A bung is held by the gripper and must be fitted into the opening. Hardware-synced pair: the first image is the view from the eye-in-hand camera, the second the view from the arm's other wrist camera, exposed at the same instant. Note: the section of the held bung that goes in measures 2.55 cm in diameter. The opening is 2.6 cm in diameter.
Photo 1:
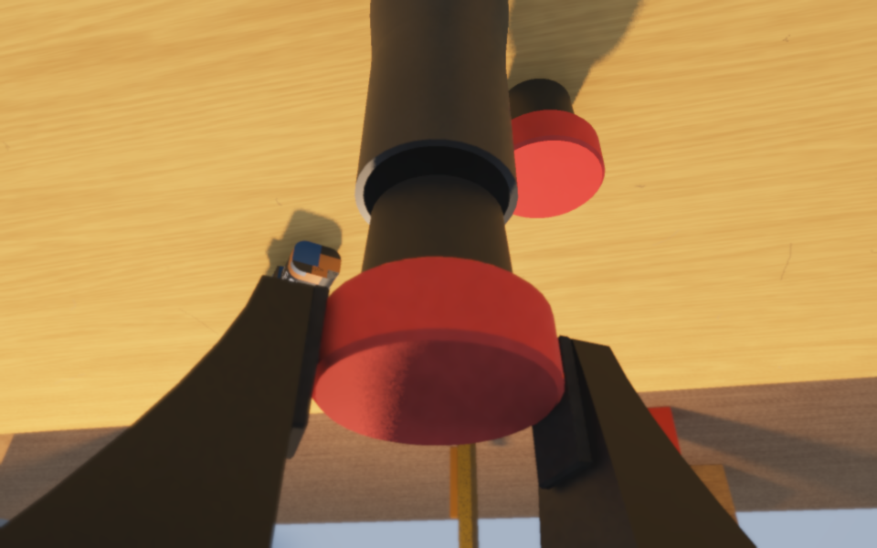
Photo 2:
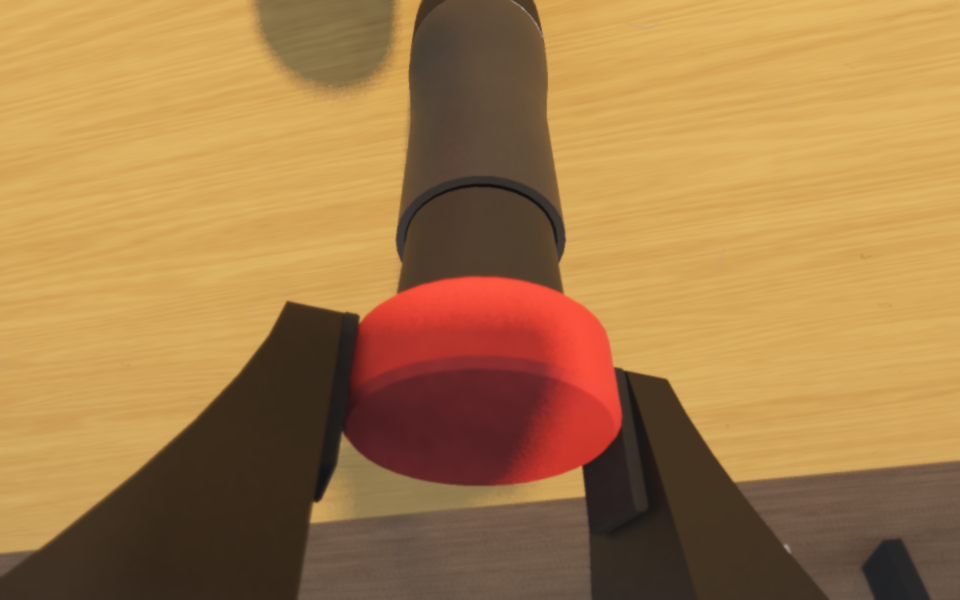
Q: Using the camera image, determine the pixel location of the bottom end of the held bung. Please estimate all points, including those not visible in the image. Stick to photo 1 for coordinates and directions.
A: (437, 225)

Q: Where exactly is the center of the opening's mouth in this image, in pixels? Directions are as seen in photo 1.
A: (436, 201)

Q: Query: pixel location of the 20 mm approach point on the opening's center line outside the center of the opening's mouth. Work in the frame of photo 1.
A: (435, 297)

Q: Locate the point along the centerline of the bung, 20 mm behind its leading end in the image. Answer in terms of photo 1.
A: (436, 318)

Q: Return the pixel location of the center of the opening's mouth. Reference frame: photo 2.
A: (480, 245)

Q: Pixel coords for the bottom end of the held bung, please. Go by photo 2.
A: (480, 243)

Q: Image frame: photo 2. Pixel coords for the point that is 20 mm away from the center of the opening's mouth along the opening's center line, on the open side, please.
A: (482, 337)

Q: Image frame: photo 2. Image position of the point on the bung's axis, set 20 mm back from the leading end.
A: (480, 345)

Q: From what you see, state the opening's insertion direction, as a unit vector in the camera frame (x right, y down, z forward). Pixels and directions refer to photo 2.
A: [-0.01, -0.74, 0.67]

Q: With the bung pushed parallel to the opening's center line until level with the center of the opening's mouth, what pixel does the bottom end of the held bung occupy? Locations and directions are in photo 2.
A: (480, 231)

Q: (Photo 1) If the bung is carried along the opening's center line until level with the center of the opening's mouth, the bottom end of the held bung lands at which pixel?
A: (437, 212)

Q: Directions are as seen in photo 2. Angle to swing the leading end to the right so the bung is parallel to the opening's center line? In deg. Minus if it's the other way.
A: -1

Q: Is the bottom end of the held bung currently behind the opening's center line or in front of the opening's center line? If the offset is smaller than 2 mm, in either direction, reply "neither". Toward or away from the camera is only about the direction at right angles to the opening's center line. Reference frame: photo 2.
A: in front

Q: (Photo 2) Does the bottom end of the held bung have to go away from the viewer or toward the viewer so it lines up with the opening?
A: away

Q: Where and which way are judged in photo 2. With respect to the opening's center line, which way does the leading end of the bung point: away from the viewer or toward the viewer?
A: toward

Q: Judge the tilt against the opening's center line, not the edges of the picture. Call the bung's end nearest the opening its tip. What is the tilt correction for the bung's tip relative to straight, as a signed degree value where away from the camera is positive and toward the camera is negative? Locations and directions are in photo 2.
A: +4°

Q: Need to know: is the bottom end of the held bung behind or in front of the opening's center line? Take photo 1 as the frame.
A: behind
